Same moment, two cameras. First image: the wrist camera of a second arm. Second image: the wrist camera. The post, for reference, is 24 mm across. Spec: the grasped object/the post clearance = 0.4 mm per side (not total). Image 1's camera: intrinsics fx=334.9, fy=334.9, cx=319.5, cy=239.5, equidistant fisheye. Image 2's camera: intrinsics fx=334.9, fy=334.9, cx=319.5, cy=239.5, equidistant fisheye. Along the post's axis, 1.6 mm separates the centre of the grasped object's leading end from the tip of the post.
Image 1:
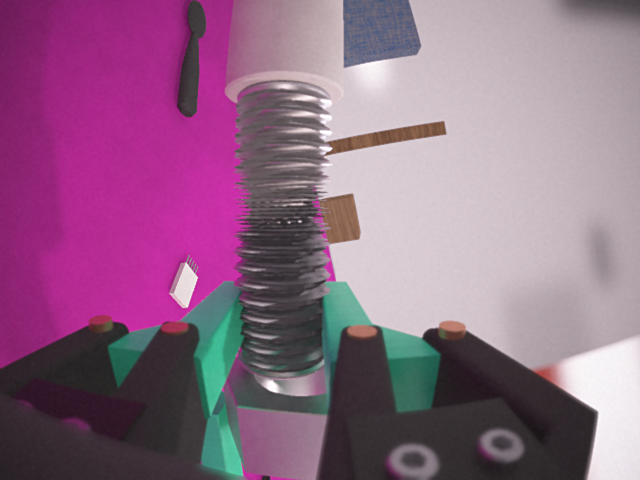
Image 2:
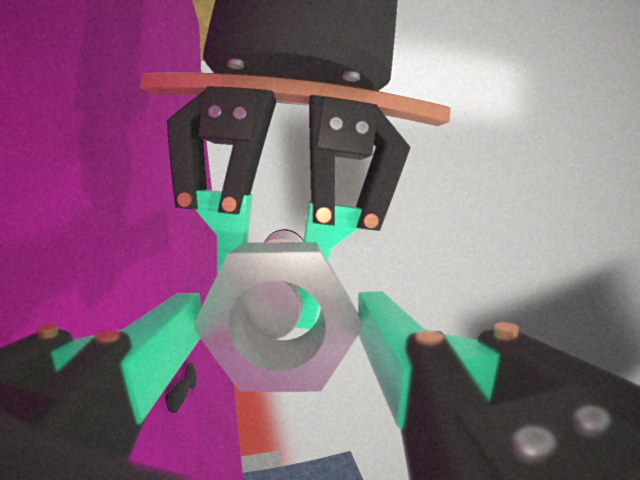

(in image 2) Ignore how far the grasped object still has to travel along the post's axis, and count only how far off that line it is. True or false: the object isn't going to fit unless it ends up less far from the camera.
False

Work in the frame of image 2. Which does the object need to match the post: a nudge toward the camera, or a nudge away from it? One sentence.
It needs a nudge away from the camera.

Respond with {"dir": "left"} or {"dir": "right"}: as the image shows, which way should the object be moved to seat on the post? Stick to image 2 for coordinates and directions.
{"dir": "left"}
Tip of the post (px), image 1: [283, 359]
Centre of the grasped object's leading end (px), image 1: [302, 370]
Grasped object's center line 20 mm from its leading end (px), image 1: [302, 430]
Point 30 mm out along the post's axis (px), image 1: [286, 445]
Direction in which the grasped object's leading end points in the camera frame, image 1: [0.01, -0.99, -0.10]
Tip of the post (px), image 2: [265, 308]
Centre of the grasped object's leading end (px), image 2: [281, 303]
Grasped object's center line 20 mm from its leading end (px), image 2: [276, 327]
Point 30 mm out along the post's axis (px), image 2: [251, 349]
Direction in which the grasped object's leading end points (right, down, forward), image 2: [-0.05, -0.12, 0.99]
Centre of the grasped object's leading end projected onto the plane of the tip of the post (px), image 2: [281, 302]
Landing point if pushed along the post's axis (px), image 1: [302, 365]
